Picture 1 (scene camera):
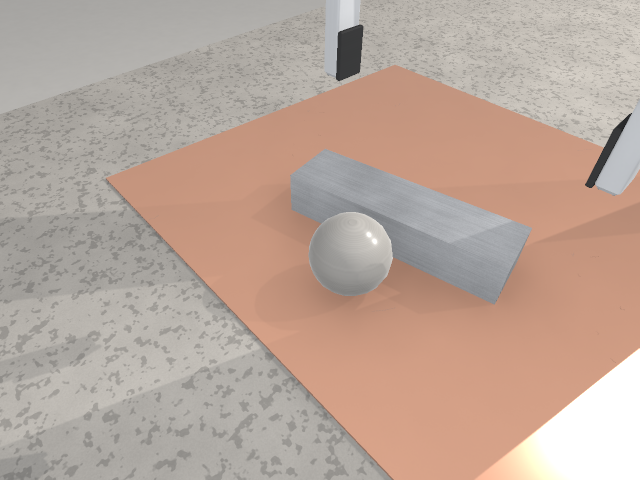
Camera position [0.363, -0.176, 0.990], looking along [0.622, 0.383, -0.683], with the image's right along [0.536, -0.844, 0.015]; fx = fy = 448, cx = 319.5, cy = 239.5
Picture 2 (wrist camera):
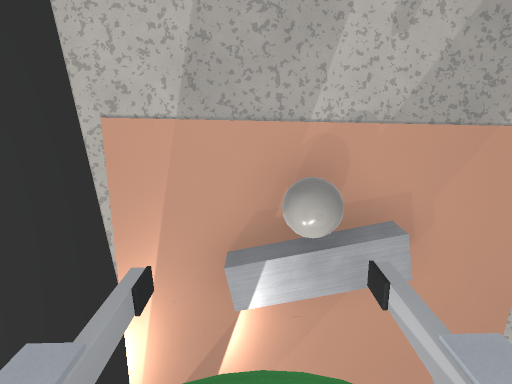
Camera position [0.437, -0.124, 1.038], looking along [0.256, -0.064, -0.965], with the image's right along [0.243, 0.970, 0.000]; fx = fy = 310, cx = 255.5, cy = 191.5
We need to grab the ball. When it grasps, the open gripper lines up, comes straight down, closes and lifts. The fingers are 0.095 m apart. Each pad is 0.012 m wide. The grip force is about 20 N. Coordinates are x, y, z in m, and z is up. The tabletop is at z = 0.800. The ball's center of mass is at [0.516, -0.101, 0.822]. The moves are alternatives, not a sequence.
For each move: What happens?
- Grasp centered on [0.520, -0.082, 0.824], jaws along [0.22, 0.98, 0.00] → It's held firmly, and lifts cleanly.
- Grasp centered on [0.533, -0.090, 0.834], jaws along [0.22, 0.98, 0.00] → It slips out as the fingers close.
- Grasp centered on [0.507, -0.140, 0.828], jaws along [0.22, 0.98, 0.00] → A finger hits the ball on the way in.
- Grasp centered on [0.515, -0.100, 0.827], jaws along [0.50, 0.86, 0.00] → It's held firmly, and lifts cleanly.
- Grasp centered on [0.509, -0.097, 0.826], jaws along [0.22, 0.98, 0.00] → It's held firmly, and lifts cleanly.
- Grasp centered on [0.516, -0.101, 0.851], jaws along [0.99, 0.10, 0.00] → The fingers miss it, and close on air.
